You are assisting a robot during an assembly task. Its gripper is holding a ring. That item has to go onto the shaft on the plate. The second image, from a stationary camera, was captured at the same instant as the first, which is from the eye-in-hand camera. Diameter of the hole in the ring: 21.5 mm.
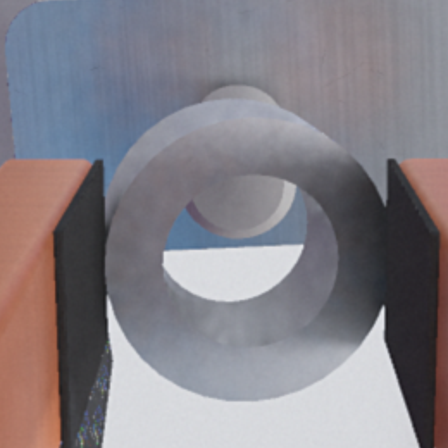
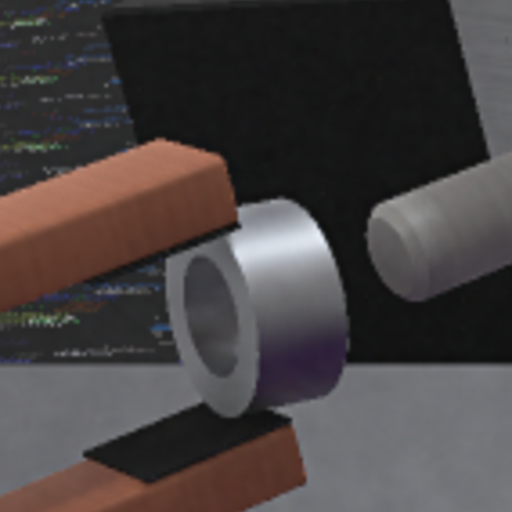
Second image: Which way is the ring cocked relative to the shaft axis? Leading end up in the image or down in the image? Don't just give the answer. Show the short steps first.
Leading end at (300, 298)
10 mm back along its center line: (247, 309)
If it were straight, that would be at (250, 318)
The difference has a component of 9.8 px up in the image
At about 5.81 px/mm, that's 9.8 / 5.81 = 1.7 mm
Its back end leans asin(1.7 / 10) = 10° that way, so its leading end points down in the image
=> Down
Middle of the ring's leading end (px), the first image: (230, 225)
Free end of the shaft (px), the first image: (236, 185)
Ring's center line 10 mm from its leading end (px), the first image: (242, 246)
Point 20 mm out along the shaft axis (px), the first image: (236, 224)
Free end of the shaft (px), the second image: (390, 256)
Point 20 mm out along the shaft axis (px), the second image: (293, 296)
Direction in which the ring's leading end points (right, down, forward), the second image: [0.77, -0.19, 0.61]
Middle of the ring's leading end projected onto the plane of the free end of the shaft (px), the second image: (392, 261)
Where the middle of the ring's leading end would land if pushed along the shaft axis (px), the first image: (232, 187)

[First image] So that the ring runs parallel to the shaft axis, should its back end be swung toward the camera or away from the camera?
Away

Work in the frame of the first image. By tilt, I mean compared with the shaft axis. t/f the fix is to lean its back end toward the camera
false
